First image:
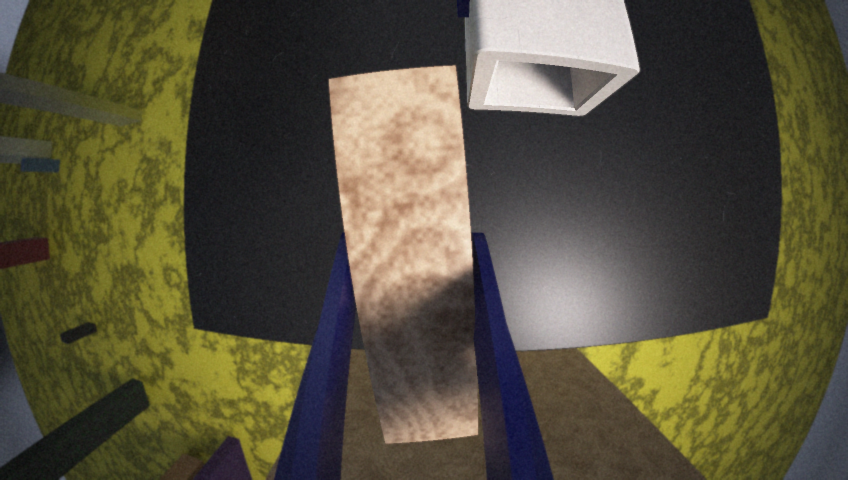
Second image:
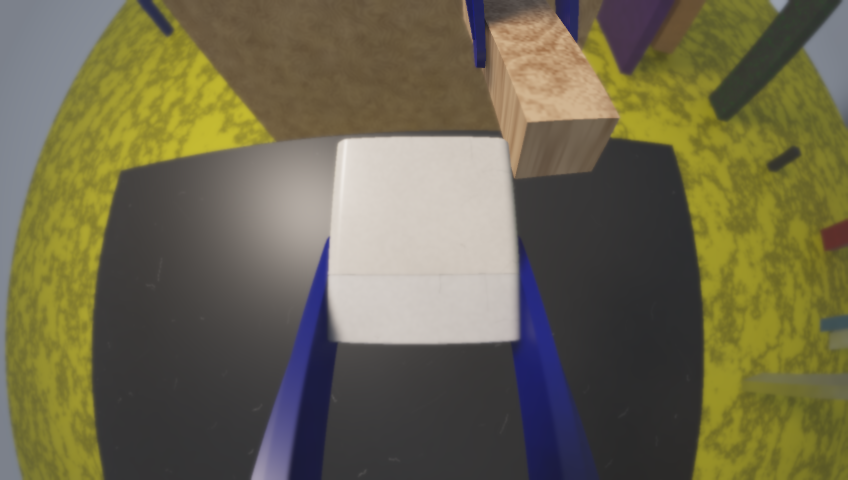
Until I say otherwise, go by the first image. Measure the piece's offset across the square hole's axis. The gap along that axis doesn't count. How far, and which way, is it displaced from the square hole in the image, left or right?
30.6 mm left

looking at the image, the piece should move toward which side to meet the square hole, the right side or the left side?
the right side

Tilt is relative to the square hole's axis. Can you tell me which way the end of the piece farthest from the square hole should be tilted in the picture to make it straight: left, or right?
Left

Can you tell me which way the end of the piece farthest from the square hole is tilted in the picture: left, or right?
Right

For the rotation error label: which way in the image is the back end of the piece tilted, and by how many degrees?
Right, 4.3°

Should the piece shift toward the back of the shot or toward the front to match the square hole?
Toward the back

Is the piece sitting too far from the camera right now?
No

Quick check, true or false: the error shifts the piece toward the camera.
True

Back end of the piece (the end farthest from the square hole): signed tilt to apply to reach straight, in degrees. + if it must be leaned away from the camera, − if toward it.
-10.1°

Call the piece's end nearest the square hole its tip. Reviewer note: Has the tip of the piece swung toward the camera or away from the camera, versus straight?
The tip has swung 10.1° toward the camera.

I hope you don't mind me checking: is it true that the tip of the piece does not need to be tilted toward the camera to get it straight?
Yes
